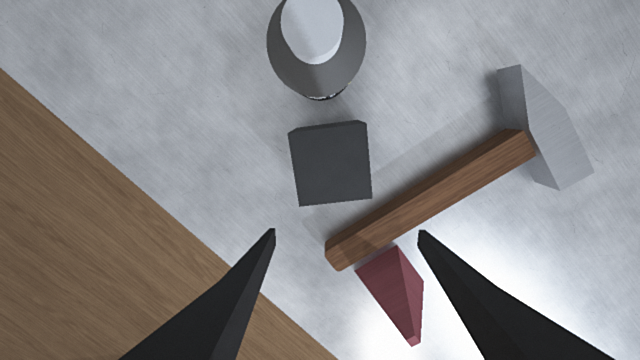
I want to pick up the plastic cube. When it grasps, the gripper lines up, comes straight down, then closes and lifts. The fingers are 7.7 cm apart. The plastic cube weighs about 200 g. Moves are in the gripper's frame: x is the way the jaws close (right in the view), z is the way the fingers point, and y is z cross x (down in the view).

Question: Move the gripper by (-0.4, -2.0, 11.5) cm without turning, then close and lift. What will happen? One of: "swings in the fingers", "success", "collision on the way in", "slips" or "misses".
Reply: success
